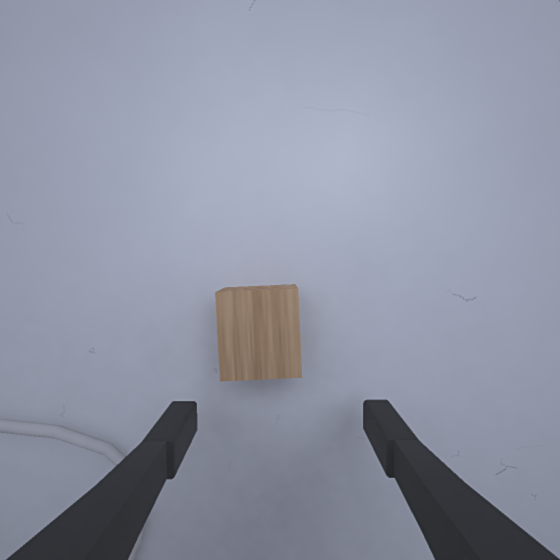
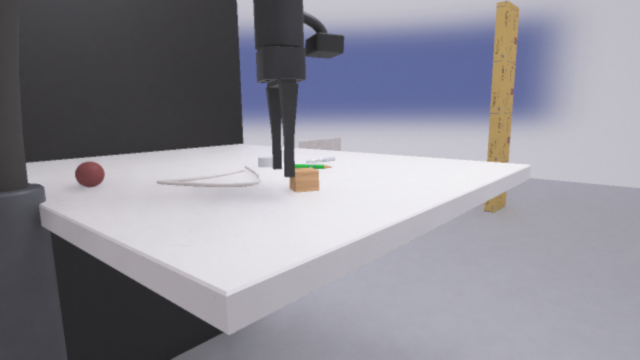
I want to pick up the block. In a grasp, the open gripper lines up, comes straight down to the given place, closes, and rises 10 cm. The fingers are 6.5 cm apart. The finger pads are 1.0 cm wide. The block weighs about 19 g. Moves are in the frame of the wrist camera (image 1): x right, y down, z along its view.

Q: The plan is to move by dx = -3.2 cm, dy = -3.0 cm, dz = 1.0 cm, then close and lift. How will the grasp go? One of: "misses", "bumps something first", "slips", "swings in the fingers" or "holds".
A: bumps something first

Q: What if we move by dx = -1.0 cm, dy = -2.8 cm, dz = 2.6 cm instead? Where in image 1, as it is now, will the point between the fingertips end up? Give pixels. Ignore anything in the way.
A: (258, 335)

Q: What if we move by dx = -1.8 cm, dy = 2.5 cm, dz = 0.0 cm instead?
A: (235, 480)

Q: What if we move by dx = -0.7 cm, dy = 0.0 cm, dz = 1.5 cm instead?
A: (263, 404)

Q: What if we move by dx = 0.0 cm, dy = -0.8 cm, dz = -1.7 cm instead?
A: (280, 410)

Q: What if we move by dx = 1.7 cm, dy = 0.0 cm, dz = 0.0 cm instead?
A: (323, 415)

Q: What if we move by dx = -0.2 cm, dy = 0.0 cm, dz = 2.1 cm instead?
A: (274, 399)
